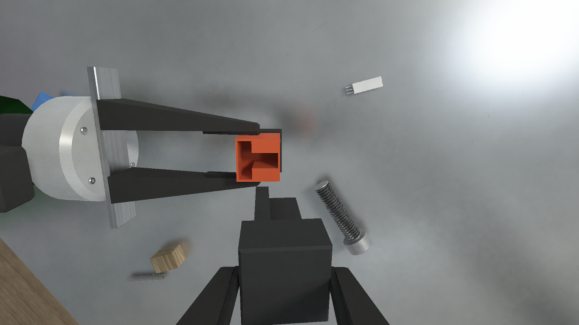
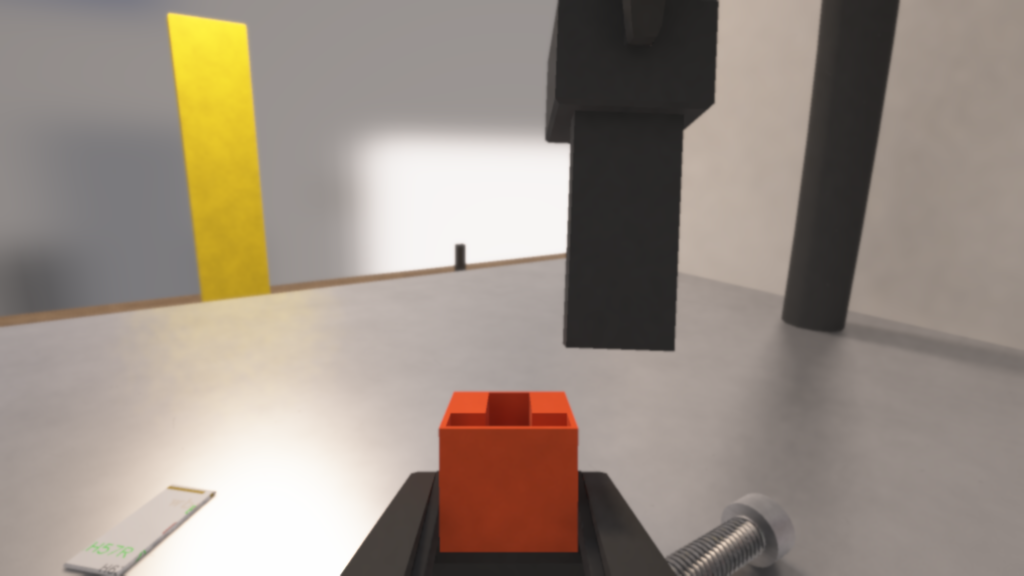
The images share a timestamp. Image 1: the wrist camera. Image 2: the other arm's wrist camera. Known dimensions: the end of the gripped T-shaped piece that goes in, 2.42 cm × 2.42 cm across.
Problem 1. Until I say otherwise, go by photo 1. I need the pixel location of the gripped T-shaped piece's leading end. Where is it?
(276, 204)

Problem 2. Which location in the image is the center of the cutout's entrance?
(258, 160)

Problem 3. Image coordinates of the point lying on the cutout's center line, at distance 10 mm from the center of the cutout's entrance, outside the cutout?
(256, 164)

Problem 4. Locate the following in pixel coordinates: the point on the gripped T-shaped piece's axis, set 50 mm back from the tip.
(281, 249)

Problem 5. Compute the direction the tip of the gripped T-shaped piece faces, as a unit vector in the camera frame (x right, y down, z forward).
[-0.09, -0.27, 0.96]

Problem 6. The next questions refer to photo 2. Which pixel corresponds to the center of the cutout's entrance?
(508, 407)

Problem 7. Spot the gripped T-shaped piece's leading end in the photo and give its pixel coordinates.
(610, 343)

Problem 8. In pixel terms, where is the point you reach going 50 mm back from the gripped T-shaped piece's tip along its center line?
(618, 138)

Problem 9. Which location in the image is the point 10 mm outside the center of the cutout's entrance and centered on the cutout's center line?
(508, 363)

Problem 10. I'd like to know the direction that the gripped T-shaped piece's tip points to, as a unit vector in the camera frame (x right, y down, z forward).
[-0.04, 1.00, 0.01]

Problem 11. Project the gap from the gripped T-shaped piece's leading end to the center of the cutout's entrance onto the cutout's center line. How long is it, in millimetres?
12.7 mm

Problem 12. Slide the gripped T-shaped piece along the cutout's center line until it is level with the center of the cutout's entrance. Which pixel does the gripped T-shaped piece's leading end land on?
(609, 393)

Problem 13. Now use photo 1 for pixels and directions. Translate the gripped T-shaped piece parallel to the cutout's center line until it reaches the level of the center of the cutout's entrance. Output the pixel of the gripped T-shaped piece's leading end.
(276, 197)

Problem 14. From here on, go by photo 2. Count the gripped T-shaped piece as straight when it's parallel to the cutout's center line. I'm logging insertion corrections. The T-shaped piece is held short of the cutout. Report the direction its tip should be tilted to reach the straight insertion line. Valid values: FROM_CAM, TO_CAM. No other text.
FROM_CAM

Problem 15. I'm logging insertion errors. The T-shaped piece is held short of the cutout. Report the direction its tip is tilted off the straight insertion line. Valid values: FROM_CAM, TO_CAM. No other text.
TO_CAM

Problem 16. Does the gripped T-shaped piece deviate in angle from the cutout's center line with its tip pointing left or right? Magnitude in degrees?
left, 2°

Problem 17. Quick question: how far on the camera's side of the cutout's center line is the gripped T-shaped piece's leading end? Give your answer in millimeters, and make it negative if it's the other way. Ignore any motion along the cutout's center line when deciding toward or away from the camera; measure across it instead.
-13.7

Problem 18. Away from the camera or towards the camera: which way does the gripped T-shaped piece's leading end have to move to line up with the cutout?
towards
